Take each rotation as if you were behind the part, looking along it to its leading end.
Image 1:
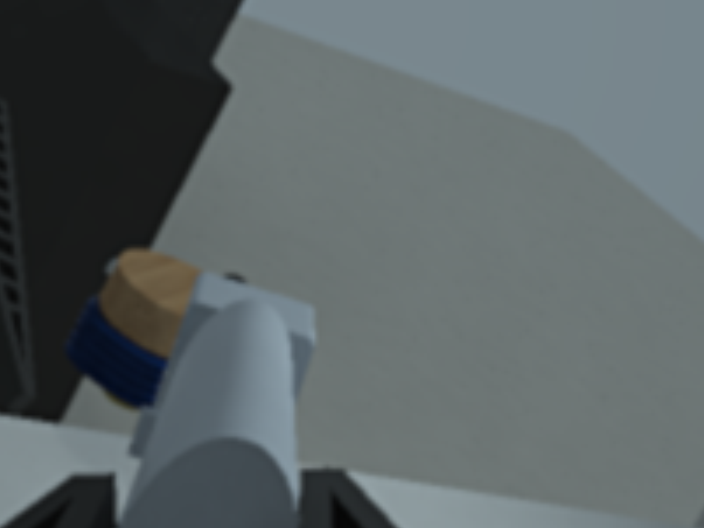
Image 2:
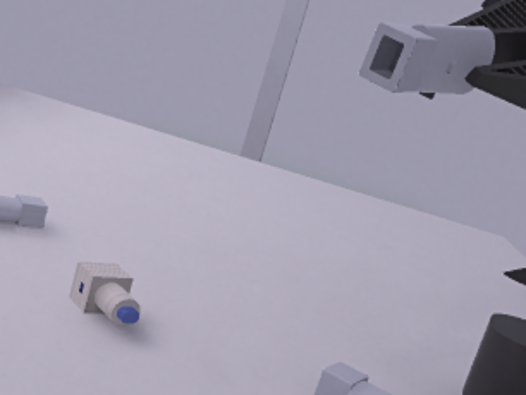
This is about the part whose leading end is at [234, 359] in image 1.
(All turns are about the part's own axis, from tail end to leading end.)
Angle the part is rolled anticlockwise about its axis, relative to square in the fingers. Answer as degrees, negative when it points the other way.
-19
